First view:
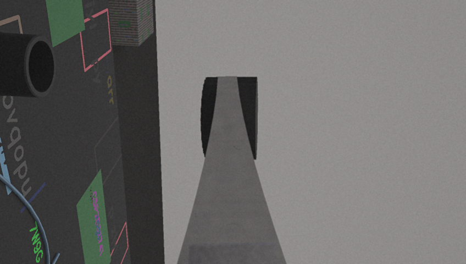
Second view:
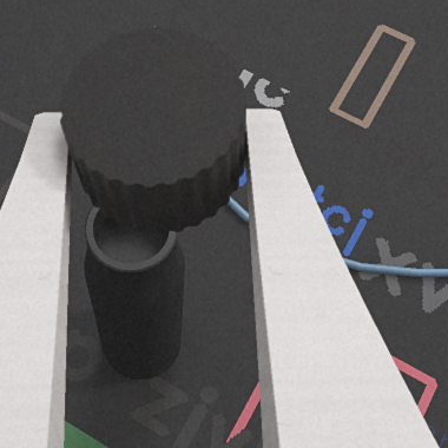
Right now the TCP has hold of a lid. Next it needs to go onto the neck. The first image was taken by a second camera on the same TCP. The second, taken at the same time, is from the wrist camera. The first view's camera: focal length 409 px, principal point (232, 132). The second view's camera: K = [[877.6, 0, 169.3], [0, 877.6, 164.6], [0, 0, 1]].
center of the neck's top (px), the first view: (42, 66)
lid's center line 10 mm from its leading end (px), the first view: (235, 118)

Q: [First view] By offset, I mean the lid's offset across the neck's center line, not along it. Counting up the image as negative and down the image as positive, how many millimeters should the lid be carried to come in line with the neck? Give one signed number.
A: -14 mm

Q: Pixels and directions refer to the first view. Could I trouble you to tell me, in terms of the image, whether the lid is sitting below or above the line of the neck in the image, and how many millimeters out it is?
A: Below, 14 mm

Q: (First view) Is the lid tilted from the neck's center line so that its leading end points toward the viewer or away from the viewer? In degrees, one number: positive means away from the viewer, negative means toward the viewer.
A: 3
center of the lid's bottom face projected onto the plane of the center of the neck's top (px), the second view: (162, 277)
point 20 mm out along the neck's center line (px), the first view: (98, 70)
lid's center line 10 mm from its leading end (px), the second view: (156, 126)
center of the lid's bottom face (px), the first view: (207, 118)
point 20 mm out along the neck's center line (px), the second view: (127, 191)

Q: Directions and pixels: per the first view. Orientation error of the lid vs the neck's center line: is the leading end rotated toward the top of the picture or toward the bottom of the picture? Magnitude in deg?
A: 3 degrees down

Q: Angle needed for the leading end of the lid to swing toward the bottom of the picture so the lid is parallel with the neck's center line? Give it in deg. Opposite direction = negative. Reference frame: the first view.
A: -3
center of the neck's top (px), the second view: (131, 227)
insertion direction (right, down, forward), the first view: [-1.00, -0.06, 0.03]
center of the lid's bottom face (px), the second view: (161, 156)

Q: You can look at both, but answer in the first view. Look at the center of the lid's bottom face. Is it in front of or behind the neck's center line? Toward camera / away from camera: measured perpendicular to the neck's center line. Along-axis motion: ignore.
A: in front

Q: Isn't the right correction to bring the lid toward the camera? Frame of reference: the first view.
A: No
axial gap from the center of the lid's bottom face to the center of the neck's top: 59 mm
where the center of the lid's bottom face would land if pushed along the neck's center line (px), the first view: (38, 107)

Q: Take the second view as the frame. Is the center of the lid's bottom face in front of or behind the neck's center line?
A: in front

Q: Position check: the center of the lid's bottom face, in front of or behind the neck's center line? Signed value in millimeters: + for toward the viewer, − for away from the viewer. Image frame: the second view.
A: 13
